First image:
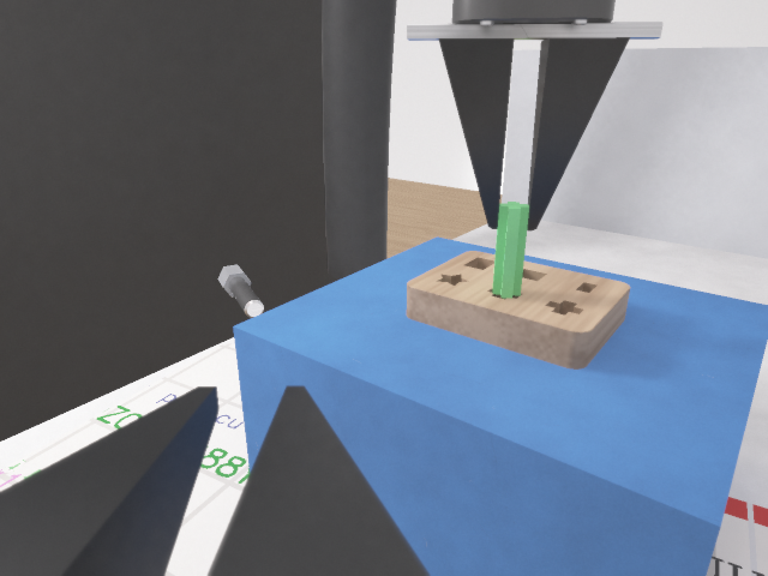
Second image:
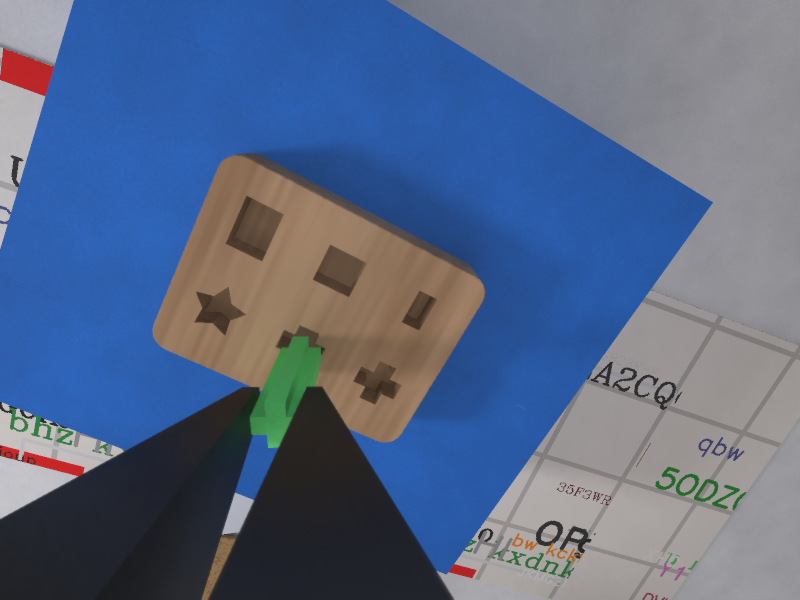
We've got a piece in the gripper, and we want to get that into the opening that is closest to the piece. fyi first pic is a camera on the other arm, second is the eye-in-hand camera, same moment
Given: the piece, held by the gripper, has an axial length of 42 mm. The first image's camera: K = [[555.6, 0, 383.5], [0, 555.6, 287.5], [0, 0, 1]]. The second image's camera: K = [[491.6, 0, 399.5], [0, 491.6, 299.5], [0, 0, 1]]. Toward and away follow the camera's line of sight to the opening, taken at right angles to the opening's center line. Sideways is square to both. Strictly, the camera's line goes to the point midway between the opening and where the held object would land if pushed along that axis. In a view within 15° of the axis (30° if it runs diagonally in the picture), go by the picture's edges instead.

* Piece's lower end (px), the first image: (506, 292)
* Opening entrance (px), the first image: (505, 292)
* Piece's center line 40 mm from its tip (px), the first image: (513, 210)
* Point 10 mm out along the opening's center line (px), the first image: (506, 273)
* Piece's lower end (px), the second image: (301, 354)
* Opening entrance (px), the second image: (300, 348)
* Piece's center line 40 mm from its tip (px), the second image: (278, 420)
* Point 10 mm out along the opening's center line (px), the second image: (295, 361)
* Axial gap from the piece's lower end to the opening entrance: 1 mm
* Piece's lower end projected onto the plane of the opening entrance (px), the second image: (302, 353)
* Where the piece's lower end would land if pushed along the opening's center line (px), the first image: (506, 294)
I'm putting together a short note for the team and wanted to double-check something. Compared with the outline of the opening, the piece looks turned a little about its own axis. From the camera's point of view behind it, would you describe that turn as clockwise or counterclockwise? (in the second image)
Counterclockwise
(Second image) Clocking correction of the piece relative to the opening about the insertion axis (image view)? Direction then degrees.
CW 27 deg
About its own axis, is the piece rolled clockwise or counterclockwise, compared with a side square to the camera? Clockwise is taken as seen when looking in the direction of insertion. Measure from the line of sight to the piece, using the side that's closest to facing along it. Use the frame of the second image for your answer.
Counterclockwise
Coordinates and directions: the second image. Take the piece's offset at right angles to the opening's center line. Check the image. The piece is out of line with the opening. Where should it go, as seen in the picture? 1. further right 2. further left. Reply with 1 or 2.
2
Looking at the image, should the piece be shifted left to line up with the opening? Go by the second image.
Yes
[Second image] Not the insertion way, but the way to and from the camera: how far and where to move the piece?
2 mm closer to the camera
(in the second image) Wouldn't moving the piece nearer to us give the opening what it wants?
Yes
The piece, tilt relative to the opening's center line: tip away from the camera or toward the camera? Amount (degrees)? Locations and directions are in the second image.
0 deg
